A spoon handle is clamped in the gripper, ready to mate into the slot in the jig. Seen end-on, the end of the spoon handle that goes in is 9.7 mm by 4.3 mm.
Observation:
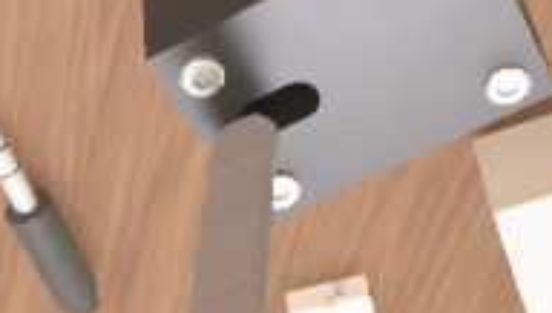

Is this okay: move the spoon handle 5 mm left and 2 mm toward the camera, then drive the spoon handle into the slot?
No. That move goes the wrong way. Tilt the spoon handle's rear end 5 degrees right and 11 degrees away from the camera, pivoting on its leading end. Roll it 3 degrees counterclockwise, as seen from its rear end. Shift the spoon handle 5 mm right and 2 mm toward the camera. Then guide it straight in.
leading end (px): [245, 127]
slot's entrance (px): [279, 109]
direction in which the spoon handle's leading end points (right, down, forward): [0.10, -0.56, 0.82]
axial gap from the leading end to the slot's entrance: 0 mm
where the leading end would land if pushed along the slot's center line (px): [244, 125]
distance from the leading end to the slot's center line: 5 mm
